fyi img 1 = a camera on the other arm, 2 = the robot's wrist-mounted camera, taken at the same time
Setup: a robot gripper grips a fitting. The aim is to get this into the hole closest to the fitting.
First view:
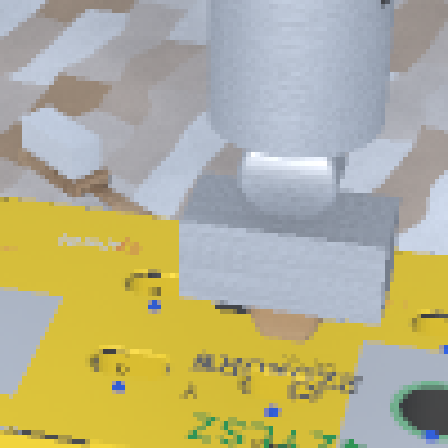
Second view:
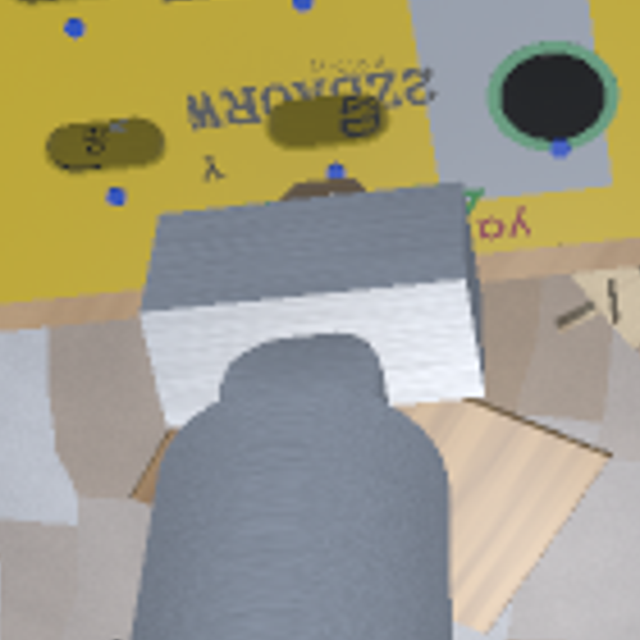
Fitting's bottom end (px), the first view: [284, 334]
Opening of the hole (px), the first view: [280, 386]
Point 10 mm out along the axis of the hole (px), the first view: [283, 330]
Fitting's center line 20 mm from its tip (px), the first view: [290, 212]
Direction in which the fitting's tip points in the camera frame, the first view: [0.00, 0.78, 0.62]
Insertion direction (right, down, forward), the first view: [0.00, 0.78, 0.62]
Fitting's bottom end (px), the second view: [325, 191]
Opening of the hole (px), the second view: [326, 121]
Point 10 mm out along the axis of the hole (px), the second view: [321, 189]
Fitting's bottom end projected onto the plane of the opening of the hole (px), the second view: [330, 125]
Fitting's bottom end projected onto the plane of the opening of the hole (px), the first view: [281, 388]

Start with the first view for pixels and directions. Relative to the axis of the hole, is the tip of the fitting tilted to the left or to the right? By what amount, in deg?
0.0°

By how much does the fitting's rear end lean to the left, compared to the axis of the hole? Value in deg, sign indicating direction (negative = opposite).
0.0
